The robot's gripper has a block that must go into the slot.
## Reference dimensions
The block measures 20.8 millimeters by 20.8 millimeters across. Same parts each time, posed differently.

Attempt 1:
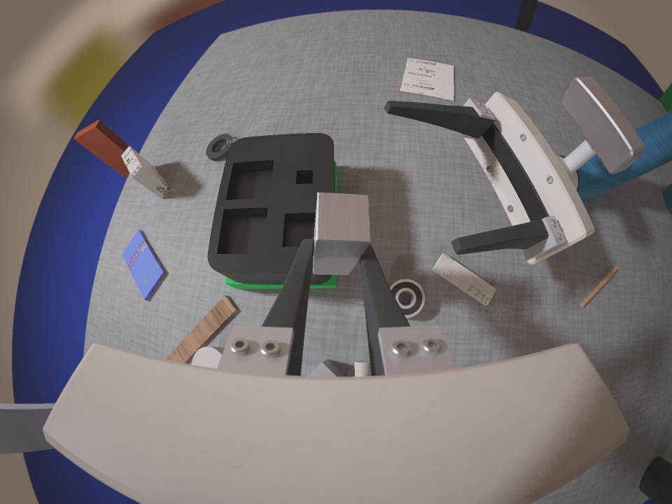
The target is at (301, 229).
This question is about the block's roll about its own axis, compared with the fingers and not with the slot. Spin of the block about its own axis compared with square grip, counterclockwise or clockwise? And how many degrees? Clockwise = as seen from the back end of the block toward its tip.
0 degrees
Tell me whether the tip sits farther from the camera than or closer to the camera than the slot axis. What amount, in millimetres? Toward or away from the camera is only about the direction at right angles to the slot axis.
23.7 mm closer
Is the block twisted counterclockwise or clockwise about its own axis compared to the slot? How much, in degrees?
0 degrees
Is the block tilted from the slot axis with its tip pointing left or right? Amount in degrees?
6 degrees left
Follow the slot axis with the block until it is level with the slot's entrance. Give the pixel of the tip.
(330, 259)
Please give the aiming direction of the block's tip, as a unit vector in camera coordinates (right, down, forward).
[-0.10, 0.30, 0.95]

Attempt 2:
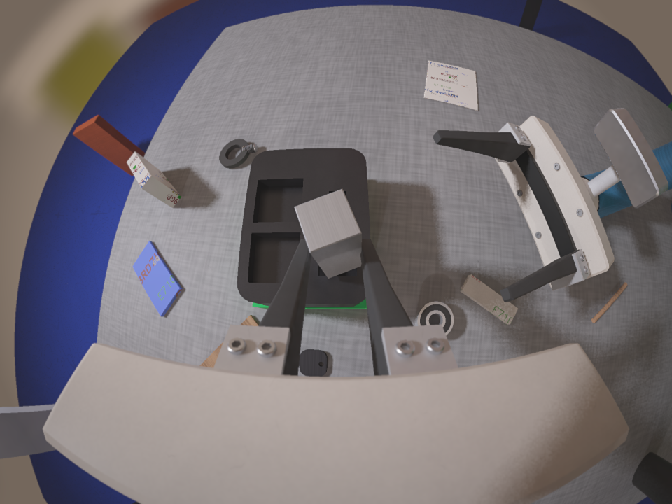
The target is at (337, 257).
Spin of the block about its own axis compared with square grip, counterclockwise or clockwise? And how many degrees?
20 degrees counterclockwise
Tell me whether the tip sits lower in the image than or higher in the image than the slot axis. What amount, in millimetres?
0.6 mm lower
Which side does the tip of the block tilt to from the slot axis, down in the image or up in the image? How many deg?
0 degrees
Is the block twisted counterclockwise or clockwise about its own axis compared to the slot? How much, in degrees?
20 degrees counterclockwise
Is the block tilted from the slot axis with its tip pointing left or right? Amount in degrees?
5 degrees right
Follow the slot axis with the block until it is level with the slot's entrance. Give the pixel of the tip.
(338, 258)
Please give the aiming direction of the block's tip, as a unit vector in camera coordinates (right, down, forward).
[0.09, 0.26, 0.96]

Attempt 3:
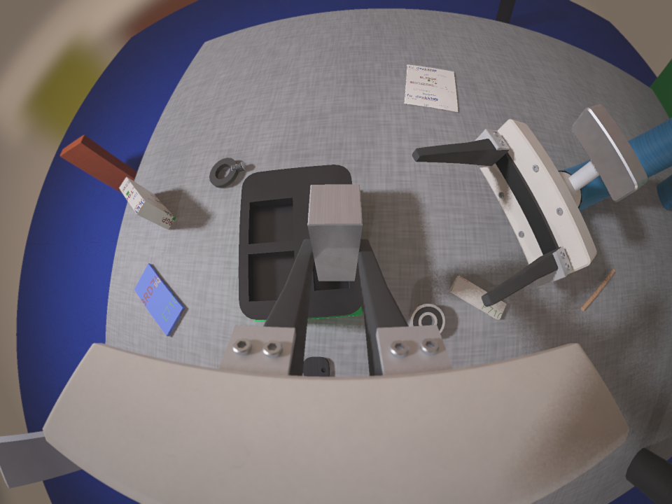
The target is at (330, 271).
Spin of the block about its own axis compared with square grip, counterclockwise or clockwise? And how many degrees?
0 degrees
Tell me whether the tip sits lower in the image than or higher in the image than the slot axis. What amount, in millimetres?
0.8 mm higher
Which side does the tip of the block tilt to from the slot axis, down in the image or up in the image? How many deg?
13 degrees down
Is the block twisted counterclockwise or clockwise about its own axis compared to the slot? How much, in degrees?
5 degrees clockwise
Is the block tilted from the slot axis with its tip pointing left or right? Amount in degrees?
1 degree right
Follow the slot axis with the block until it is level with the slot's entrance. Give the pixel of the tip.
(336, 270)
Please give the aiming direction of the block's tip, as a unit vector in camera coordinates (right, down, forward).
[0.01, 0.46, 0.89]
